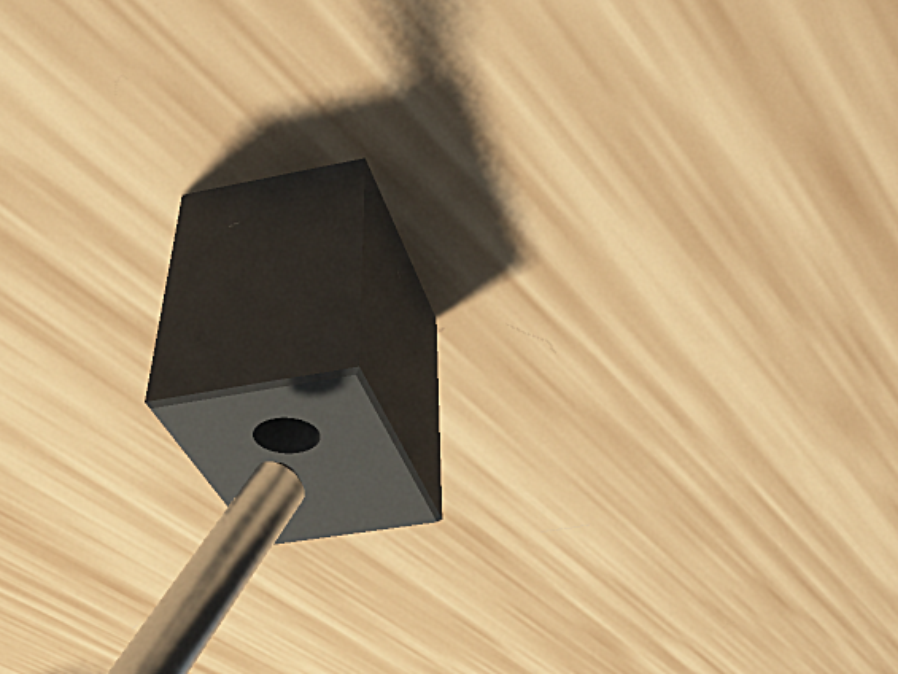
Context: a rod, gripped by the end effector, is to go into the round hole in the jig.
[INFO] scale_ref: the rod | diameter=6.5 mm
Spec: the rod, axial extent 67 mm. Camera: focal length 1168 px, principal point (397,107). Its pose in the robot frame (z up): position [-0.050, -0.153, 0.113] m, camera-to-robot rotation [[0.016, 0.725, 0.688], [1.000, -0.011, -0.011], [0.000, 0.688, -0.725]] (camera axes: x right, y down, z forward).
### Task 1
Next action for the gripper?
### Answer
Swing the rod's tail end 26° right and 10° to the far side, pivoting on its leading end. Move the rod 7 mm to the far side. Then slide it straight in.
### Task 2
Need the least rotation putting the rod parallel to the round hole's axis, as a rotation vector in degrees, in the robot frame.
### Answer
[-25, 13, 0]
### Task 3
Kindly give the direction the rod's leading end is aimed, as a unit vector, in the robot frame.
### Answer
[0.21, 0.41, -0.89]
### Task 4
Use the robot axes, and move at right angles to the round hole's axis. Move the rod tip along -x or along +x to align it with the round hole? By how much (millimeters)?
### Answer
+x, 7 mm
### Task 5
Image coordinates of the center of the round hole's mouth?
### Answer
(286,435)
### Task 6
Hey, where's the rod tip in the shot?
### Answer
(284,476)
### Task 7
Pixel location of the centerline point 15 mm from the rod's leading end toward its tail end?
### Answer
(214,576)
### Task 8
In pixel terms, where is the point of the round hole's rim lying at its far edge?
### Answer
(285,453)
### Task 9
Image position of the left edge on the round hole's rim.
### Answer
(252,434)
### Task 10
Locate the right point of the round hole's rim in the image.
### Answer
(320,437)
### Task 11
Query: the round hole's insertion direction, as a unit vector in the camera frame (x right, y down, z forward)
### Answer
[0.00, -0.69, 0.73]
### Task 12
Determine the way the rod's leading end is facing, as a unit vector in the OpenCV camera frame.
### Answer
[0.42, -0.46, 0.78]
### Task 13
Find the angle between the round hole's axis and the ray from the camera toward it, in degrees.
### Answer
59°
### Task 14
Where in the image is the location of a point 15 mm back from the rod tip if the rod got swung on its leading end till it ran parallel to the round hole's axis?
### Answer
(274,605)
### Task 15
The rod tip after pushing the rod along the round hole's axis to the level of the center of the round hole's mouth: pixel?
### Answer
(289,405)
